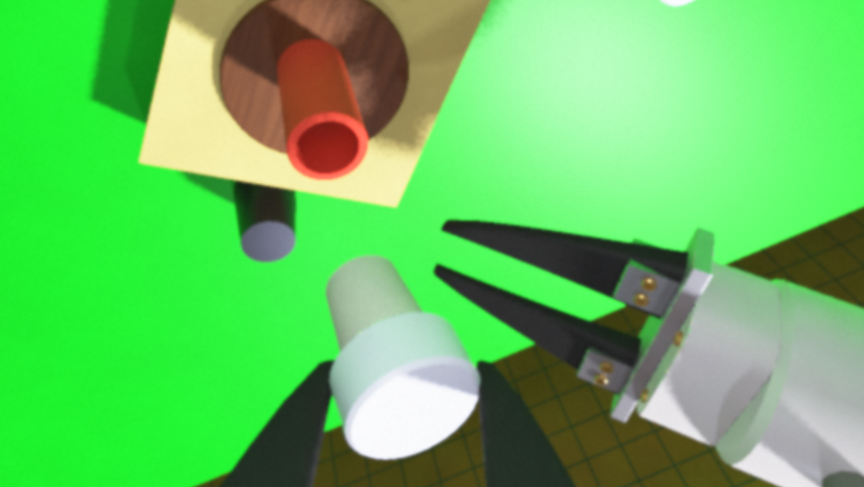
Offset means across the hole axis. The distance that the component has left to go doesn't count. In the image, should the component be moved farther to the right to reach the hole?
No
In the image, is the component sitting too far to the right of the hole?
Yes
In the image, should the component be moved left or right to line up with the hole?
Left
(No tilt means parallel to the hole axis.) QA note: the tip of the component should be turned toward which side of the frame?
Right
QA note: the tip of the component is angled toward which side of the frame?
Left
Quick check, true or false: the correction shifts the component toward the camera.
False
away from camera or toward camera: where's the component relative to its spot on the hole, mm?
toward camera, 4.1 mm
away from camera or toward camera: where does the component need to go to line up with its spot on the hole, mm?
away from camera, 4.1 mm
